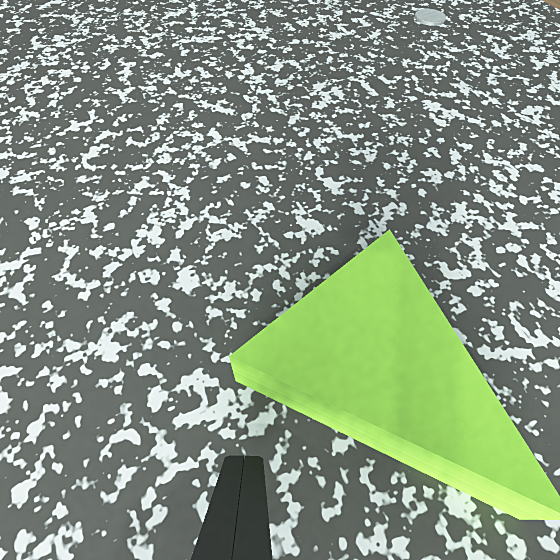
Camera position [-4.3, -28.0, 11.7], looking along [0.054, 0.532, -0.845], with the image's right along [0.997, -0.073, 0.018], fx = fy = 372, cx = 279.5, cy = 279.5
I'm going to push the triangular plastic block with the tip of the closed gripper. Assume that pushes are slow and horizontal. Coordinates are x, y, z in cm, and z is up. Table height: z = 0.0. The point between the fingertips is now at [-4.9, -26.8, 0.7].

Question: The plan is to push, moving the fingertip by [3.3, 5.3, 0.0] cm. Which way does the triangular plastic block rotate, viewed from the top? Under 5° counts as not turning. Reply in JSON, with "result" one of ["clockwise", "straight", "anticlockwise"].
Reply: {"result": "clockwise"}
